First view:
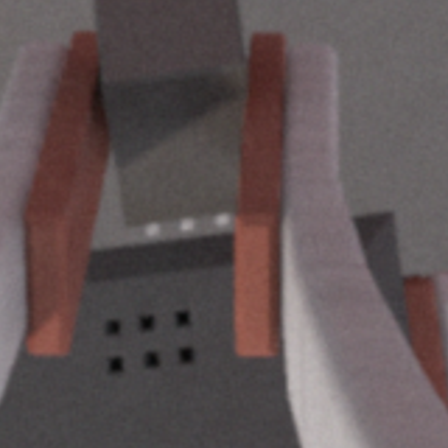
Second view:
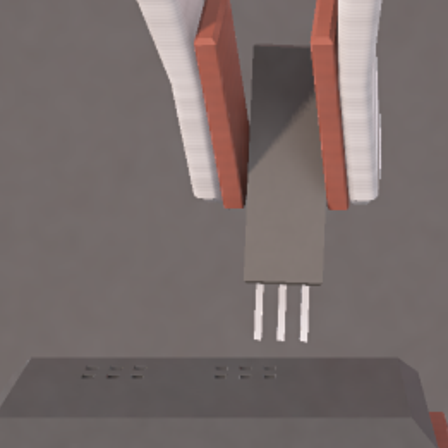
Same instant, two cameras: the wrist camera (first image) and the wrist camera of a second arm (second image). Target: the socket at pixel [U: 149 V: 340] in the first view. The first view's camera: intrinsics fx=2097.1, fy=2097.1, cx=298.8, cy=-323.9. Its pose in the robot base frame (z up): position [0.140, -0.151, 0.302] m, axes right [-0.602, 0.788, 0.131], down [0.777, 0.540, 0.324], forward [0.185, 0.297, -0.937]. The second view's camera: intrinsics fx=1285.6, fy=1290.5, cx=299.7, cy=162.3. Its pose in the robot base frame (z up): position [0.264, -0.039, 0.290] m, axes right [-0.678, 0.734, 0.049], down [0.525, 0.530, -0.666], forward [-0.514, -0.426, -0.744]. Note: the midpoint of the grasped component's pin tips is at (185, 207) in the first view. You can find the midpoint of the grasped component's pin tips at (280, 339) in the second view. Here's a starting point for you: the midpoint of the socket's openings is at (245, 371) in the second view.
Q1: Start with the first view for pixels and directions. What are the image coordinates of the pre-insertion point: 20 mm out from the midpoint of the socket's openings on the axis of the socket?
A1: (130, 335)

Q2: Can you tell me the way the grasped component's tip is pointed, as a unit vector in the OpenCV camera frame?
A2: [-0.02, 0.54, 0.84]

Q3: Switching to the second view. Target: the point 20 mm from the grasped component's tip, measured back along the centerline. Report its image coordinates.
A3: (287, 159)

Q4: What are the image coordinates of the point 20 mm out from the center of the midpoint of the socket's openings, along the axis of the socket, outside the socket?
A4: (243, 183)

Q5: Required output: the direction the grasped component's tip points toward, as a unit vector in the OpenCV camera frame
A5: [-0.04, 1.00, -0.07]

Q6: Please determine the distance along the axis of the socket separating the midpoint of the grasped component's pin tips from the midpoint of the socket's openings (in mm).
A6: 0.6

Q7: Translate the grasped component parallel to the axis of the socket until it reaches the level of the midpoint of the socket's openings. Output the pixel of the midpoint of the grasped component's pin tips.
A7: (280, 345)

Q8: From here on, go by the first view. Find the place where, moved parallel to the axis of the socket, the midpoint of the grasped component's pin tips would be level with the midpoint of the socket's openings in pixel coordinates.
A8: (185, 208)

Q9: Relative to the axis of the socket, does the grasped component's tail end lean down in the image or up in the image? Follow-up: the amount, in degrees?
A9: 14.3° up

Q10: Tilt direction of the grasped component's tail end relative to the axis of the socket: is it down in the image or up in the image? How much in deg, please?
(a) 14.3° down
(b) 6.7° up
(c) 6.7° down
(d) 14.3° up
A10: d

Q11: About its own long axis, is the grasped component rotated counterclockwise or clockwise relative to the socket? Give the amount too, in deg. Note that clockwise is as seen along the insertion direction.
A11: 1.0° counterclockwise

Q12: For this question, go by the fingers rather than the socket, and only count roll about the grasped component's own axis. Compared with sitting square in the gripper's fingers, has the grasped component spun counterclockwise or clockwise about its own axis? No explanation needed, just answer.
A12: Counterclockwise

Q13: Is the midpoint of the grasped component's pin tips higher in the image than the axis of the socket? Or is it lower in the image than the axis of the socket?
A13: Higher

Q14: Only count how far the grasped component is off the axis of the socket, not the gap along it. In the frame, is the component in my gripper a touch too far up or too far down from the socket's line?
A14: up

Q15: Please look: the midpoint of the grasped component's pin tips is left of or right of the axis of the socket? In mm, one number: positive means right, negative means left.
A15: 2.4

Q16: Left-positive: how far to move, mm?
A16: 2.4 mm

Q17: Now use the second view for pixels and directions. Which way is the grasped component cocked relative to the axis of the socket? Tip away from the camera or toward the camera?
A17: Toward

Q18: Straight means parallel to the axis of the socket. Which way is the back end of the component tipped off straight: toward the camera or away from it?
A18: The back end is tipped away from the camera.
